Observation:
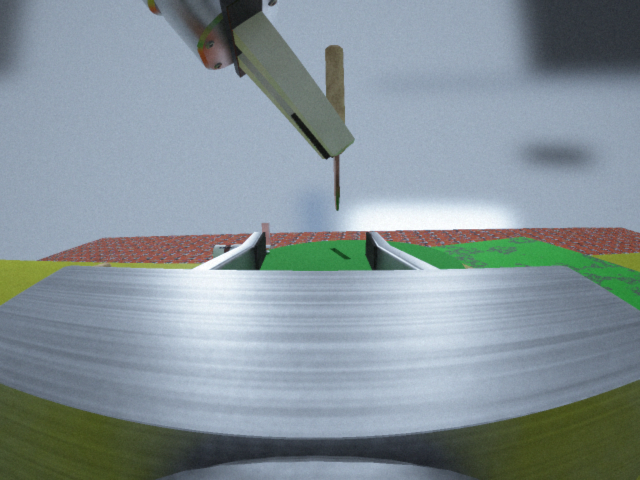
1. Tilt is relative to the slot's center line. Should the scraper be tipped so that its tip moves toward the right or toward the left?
Its tip should move toward the right.
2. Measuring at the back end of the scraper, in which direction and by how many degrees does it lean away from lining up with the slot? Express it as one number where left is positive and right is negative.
-1.5°
